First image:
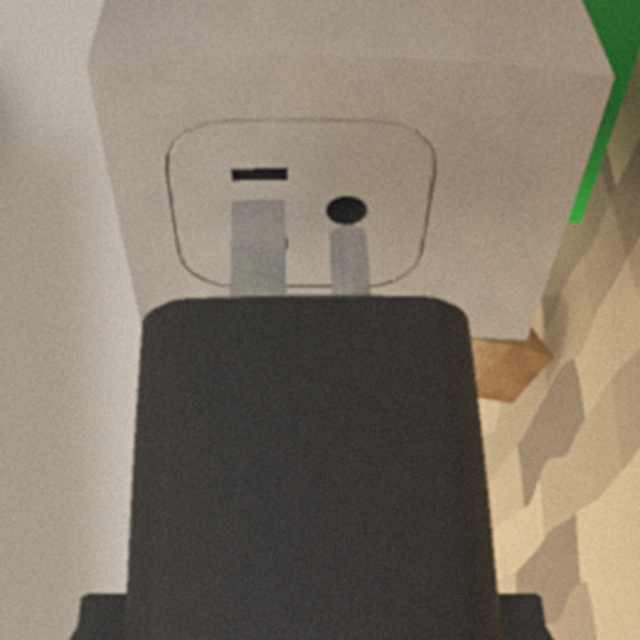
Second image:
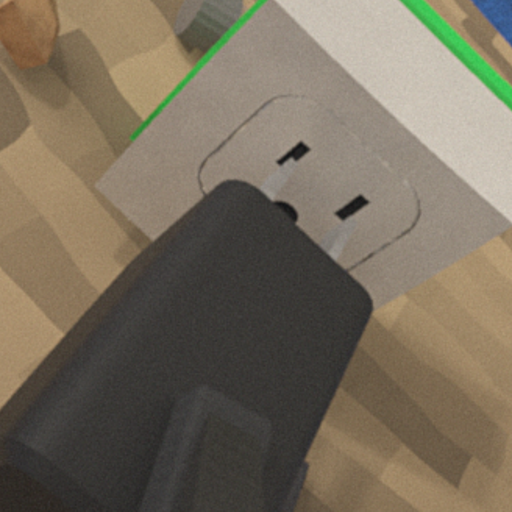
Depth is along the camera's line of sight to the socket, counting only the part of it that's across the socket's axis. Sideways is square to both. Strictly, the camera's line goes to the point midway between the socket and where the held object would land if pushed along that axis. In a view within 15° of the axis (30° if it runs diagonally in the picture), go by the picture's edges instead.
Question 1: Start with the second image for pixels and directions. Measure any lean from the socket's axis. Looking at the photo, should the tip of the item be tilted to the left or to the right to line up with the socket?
To the left.
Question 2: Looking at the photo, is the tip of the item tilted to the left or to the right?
To the right.
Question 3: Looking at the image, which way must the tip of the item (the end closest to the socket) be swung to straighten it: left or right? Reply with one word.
left
